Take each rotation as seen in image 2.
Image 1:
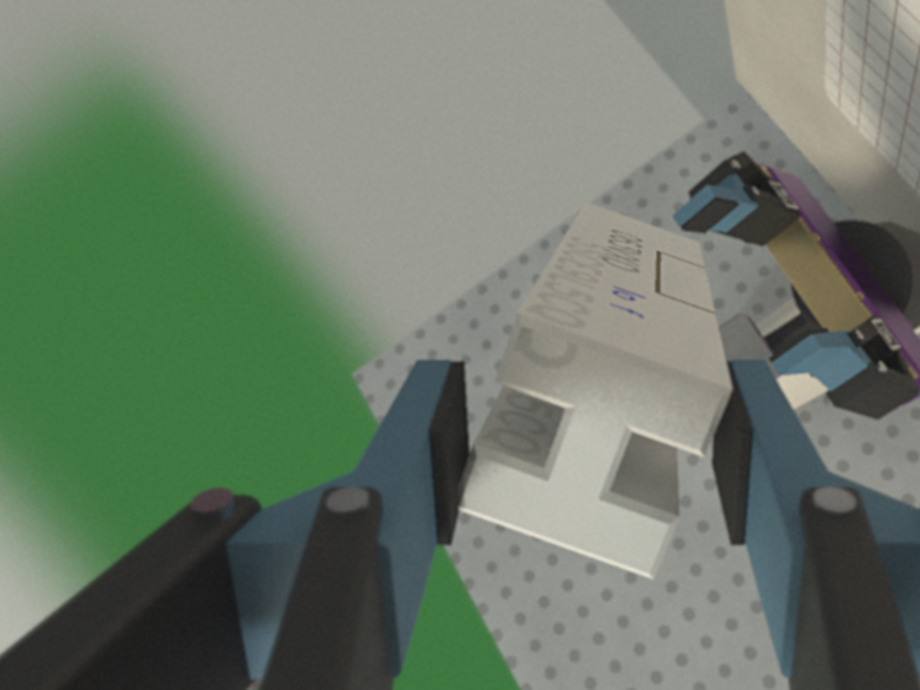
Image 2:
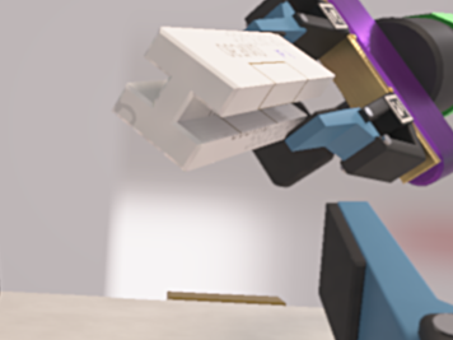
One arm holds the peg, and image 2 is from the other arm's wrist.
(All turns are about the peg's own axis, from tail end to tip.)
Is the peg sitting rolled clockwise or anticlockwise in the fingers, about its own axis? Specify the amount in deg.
Anticlockwise, 19 deg

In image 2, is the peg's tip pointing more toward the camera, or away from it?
Toward

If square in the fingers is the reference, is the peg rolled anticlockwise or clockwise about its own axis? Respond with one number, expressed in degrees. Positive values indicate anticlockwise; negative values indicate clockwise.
+19
